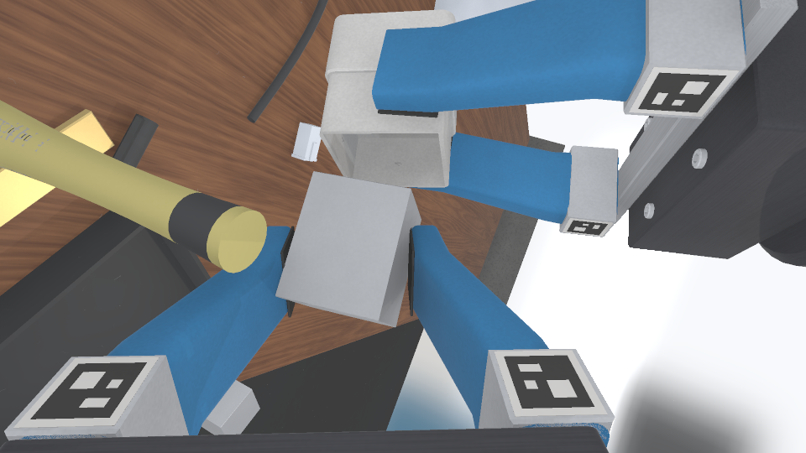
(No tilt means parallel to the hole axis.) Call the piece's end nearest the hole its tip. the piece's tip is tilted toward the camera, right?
yes
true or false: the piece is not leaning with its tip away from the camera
true
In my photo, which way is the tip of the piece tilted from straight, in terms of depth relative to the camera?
Toward the camera
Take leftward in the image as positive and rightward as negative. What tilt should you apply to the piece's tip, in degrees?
8°
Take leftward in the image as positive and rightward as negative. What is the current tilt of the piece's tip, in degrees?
-8°
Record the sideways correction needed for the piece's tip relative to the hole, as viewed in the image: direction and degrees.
Left, 8°
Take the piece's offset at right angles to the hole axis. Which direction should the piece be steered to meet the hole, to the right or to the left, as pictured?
It should be steered to the right.
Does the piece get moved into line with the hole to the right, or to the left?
right
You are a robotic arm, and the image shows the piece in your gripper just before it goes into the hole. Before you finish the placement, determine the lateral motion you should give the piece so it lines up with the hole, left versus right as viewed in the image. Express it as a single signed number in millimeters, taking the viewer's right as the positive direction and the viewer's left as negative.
+4.4 mm
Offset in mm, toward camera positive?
-6.7 mm
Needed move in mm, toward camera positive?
6.7 mm
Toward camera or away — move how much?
6.7 mm toward the camera.
